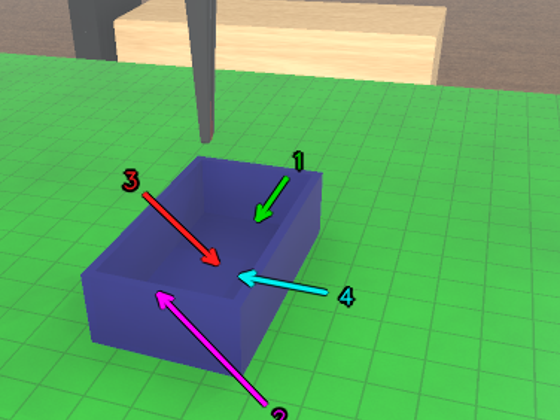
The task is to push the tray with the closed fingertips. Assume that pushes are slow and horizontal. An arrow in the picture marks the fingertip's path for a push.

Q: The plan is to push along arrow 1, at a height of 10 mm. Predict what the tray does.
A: It slides along with almost no turn.
